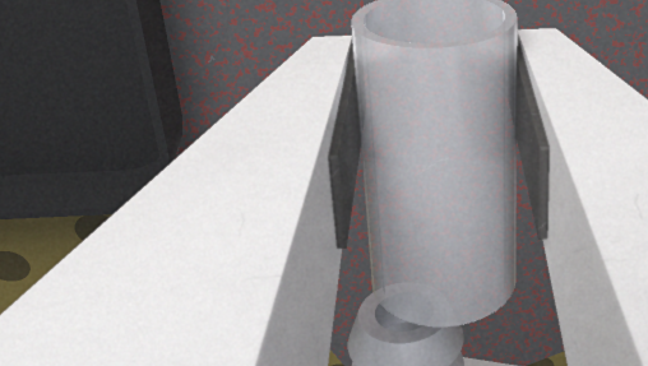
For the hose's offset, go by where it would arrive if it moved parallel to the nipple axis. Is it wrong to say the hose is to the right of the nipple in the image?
No
